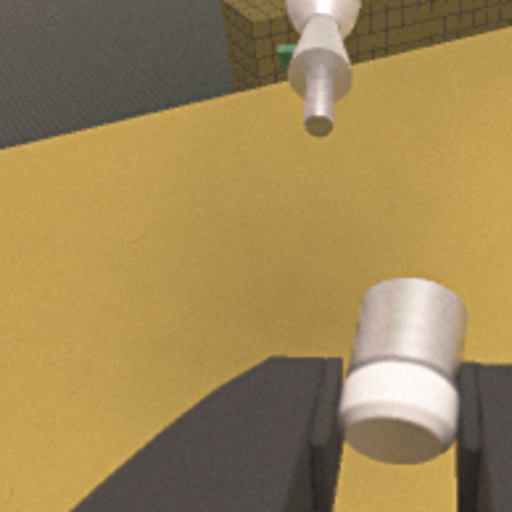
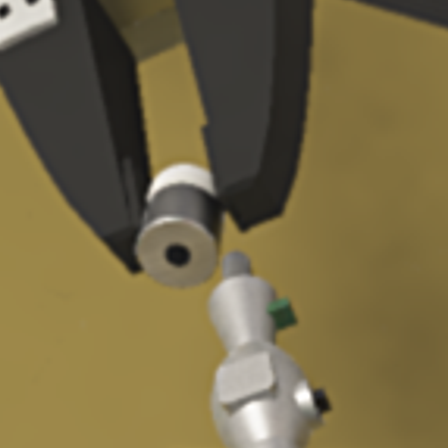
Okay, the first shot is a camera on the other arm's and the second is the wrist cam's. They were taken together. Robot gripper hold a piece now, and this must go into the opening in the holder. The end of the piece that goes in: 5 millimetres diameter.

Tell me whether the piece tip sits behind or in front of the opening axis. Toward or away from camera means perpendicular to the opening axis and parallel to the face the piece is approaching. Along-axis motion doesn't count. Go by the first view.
In front
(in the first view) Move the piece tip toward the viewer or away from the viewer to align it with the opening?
Away
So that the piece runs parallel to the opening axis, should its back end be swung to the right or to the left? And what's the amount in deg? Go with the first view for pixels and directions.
Right, 9.2°
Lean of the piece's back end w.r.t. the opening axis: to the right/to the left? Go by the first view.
Left
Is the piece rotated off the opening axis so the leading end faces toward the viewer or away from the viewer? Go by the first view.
Toward
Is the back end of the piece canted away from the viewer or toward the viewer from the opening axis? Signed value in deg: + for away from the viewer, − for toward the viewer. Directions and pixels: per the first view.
3.4
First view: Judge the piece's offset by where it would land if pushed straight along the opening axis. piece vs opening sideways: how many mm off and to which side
21.9 mm, left
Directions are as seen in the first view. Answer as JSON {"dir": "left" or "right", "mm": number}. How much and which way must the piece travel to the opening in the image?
{"dir": "right", "mm": 21.9}
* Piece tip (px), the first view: [318, 125]
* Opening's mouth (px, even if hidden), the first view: [414, 311]
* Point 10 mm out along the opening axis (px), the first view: [422, 265]
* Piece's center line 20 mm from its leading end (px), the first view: [321, 56]
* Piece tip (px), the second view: [235, 263]
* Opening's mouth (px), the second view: [177, 255]
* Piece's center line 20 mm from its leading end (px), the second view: [248, 328]
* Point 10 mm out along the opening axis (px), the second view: [172, 282]
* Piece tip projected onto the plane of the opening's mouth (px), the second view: [245, 179]
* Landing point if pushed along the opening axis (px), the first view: [281, 253]
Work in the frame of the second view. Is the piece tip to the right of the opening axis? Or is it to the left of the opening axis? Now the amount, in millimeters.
Right, 10.9 mm
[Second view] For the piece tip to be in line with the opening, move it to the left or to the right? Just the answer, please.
Left
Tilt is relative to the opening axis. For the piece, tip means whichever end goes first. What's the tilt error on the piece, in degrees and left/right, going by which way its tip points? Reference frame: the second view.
8.9° left
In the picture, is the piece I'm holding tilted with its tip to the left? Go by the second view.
Yes
